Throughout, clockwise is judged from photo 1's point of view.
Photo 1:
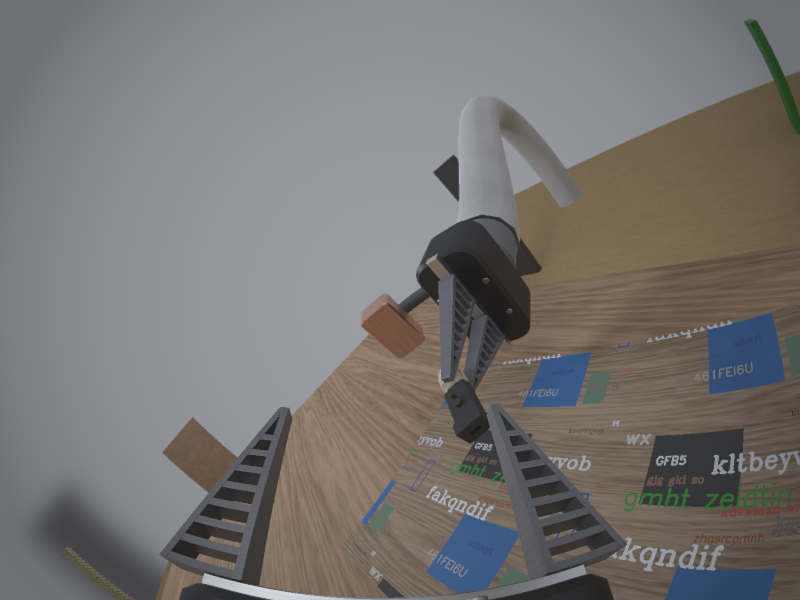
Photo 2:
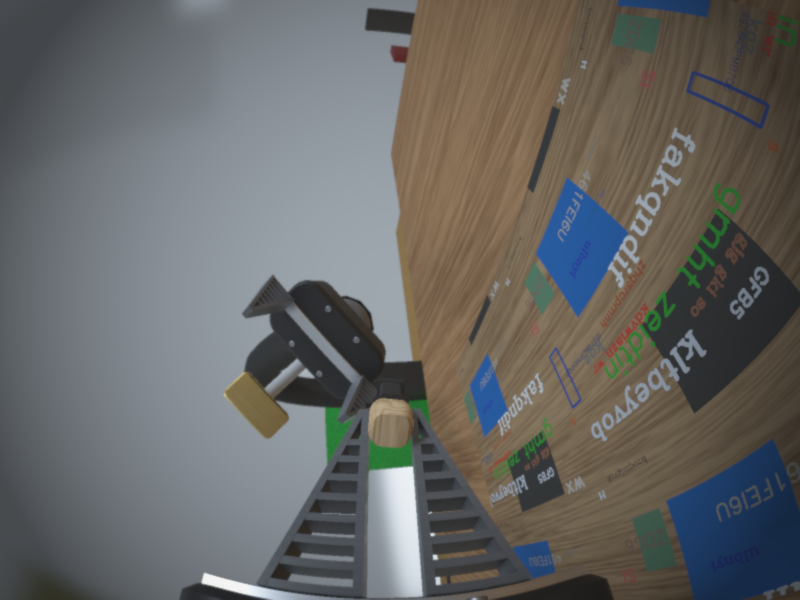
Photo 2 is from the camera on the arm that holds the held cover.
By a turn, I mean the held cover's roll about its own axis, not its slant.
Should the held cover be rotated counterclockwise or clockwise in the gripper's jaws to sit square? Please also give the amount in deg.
6 degrees clockwise

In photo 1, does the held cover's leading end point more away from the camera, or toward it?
toward
